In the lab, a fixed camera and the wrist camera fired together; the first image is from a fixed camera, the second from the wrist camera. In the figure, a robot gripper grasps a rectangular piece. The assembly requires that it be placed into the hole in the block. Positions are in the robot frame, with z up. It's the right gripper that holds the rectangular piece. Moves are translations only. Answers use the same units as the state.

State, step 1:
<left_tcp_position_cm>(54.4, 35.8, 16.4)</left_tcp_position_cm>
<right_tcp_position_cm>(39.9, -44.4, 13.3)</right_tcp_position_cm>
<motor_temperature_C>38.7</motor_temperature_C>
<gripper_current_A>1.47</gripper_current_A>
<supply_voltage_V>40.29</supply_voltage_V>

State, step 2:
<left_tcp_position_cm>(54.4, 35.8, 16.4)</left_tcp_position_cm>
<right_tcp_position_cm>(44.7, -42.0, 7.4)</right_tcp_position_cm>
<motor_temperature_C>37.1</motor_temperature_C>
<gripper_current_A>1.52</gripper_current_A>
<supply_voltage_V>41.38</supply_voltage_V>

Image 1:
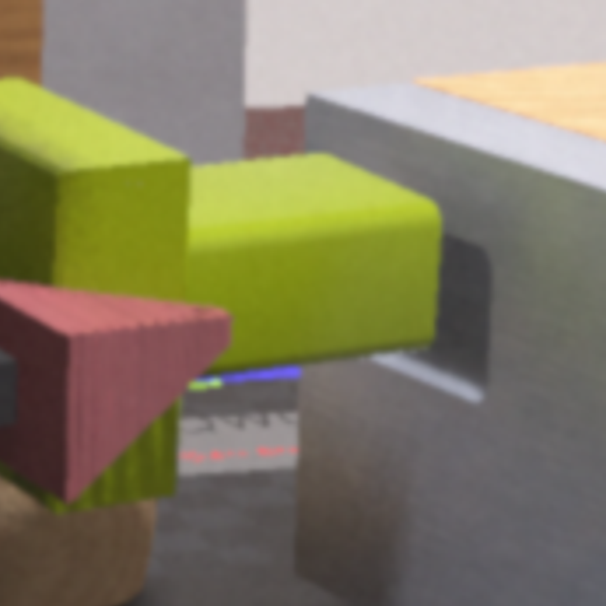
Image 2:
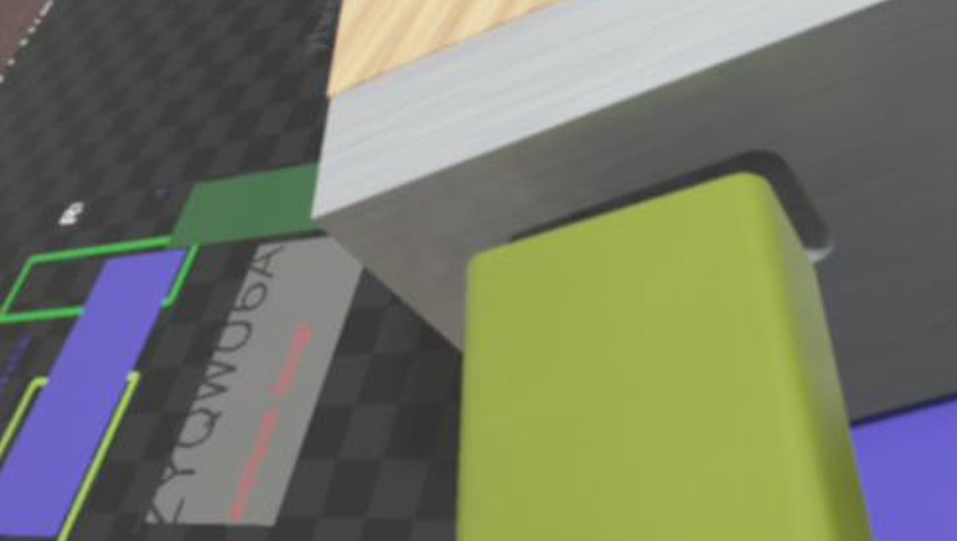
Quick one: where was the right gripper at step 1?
(39.9, -44.4, 13.3)

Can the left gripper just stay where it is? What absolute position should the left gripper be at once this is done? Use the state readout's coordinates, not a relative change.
(54.4, 35.8, 16.4)
